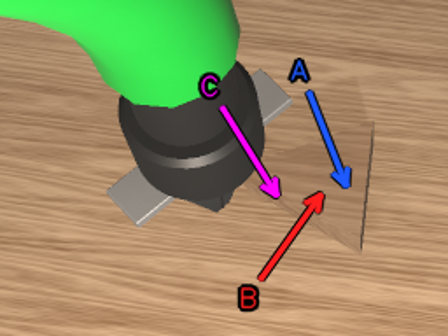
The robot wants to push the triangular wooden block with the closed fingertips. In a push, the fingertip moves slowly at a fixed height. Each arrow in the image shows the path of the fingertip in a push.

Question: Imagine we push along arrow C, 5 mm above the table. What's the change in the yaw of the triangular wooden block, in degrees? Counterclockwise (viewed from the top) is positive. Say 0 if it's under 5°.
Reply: 24
